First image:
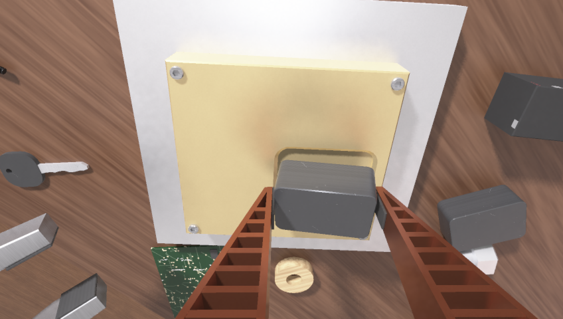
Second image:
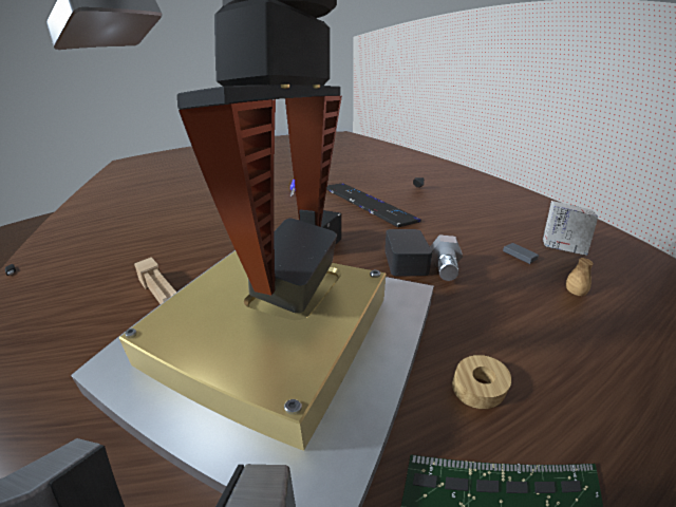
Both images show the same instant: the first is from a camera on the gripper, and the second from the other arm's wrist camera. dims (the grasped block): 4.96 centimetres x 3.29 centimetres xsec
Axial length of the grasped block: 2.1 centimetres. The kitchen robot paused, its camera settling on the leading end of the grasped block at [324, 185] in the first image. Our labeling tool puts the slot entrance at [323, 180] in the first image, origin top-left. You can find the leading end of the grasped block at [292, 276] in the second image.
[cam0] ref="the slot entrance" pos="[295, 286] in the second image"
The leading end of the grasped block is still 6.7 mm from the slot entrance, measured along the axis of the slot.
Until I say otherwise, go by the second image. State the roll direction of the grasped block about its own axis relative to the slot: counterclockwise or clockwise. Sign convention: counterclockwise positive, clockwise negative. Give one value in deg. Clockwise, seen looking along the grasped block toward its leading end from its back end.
3

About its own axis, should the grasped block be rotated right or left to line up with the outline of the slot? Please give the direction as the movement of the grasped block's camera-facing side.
left

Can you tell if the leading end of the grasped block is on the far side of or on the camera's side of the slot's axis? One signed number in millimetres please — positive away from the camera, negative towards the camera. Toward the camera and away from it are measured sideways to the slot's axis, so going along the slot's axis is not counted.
0.4

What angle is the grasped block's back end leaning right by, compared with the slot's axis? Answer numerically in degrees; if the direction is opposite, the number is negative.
6

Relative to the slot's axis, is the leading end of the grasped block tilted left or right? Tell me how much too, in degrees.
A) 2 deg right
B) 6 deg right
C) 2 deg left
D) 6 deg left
D

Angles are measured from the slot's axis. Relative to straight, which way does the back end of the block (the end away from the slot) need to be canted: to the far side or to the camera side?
Far side
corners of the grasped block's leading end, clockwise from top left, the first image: [280, 159], [374, 167], [365, 208], [281, 200]
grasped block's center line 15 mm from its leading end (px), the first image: [323, 205]
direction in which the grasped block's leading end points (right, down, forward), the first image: [0.15, -0.64, 0.75]
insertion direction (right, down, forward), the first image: [0.00, -0.48, 0.87]
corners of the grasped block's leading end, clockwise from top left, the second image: [286, 244], [333, 260], [300, 315], [246, 293]
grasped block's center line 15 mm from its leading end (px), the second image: [294, 256]
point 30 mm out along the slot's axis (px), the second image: [291, 239]
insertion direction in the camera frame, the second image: [0.00, 0.89, 0.45]
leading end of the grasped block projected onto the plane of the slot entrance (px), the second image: [293, 286]
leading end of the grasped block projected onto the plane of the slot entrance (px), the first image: [323, 178]

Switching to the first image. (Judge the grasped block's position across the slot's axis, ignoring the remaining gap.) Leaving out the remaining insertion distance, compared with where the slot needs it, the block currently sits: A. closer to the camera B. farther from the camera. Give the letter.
A

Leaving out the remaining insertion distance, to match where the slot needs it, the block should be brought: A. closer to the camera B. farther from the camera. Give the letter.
B

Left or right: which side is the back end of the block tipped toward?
Left

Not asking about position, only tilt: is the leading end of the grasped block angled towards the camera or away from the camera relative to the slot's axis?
towards
